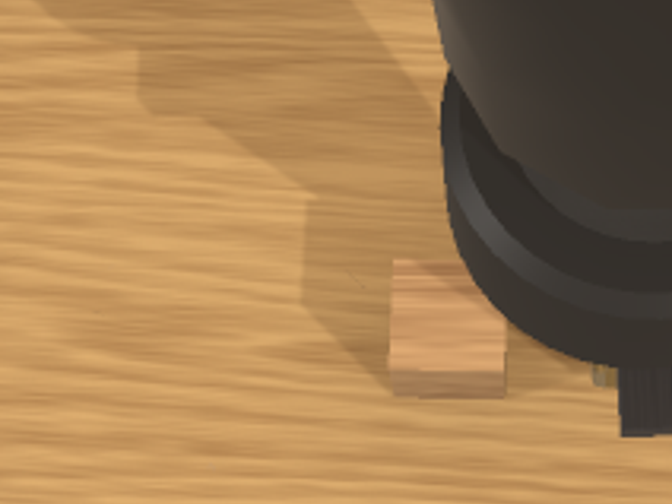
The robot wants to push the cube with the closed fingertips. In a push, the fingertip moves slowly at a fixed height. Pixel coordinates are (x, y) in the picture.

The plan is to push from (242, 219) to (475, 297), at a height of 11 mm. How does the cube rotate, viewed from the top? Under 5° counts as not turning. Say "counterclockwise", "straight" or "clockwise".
clockwise
